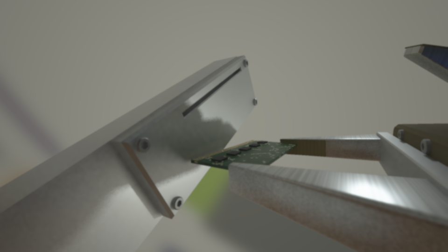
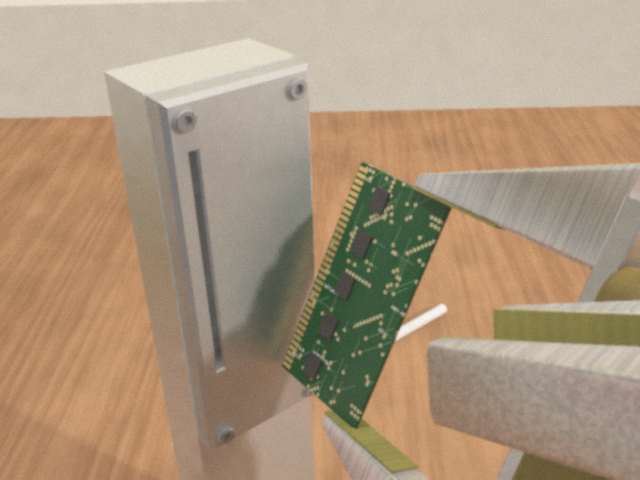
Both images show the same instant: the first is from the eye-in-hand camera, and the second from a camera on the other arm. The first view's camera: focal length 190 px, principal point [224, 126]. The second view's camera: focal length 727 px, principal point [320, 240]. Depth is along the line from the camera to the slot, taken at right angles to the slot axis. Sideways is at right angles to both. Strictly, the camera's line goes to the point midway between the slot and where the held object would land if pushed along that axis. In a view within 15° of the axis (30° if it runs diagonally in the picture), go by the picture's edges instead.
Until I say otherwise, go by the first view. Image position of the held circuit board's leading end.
[228, 148]

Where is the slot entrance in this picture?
[218, 87]

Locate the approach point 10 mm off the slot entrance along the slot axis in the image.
[232, 85]

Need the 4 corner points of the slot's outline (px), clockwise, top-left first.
[183, 112], [240, 67], [240, 70], [185, 116]

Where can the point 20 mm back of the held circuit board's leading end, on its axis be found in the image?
[255, 152]

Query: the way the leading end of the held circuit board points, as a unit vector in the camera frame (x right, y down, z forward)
[-0.83, -0.03, 0.55]

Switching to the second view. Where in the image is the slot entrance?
[208, 270]

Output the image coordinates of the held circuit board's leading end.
[321, 267]

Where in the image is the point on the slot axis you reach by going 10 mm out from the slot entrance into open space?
[227, 286]

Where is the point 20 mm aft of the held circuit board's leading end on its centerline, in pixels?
[363, 296]

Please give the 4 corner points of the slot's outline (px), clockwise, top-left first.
[189, 156], [197, 154], [224, 365], [217, 369]

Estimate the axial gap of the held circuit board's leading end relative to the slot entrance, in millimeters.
2.0 mm

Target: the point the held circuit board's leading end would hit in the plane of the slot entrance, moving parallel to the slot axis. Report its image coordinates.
[317, 264]

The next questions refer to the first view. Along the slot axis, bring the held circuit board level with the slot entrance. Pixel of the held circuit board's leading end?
[225, 148]

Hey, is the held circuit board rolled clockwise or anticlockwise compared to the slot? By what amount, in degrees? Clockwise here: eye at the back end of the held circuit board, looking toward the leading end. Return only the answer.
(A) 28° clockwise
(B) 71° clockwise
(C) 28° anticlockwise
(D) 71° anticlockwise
A

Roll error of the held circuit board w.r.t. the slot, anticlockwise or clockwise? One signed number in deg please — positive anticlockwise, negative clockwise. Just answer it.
-28

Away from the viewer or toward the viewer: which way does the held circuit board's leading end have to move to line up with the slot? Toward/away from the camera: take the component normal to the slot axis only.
Toward

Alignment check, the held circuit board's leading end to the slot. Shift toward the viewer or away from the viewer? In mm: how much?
Toward, 6.6 mm

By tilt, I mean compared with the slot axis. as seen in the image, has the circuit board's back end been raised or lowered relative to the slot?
it's been lowered.

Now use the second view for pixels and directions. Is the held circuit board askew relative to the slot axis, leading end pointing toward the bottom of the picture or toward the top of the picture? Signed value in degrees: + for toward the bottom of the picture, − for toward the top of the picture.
0

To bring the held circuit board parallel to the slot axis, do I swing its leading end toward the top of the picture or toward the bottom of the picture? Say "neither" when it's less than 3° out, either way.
neither

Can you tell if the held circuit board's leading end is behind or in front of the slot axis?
Behind

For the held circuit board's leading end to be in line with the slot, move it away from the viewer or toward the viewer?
Toward
